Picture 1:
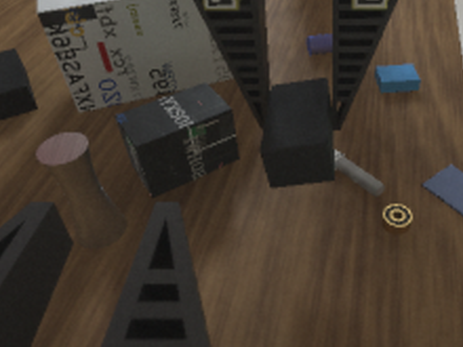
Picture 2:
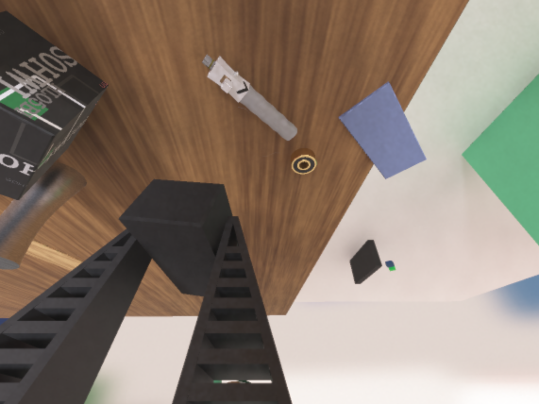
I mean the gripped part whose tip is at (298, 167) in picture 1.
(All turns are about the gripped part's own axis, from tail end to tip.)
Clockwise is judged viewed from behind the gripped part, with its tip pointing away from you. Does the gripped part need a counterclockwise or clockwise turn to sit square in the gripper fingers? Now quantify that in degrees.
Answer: counterclockwise, 8°
